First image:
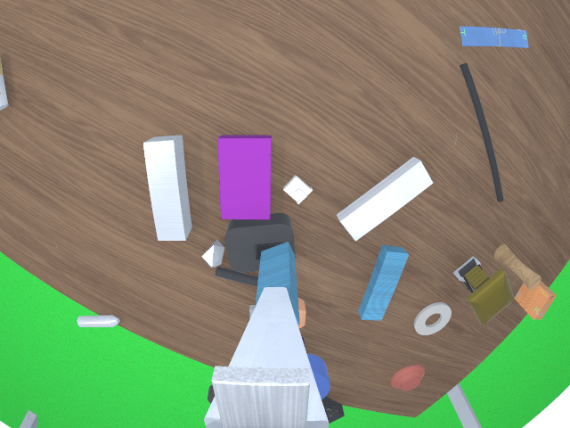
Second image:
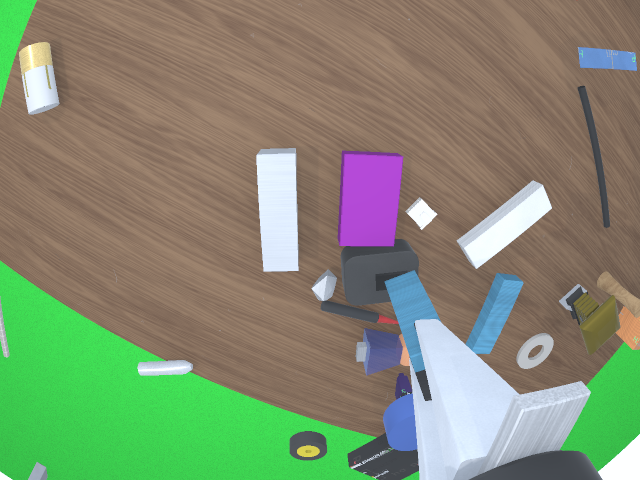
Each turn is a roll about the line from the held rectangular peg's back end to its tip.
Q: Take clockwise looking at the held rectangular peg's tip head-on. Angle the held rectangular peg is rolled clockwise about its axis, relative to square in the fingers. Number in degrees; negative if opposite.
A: 22
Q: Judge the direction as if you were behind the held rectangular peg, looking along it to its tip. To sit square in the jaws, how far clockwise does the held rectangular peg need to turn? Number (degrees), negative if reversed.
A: 22
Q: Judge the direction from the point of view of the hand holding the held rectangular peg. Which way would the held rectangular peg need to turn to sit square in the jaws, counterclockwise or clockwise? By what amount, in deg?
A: 22 deg clockwise
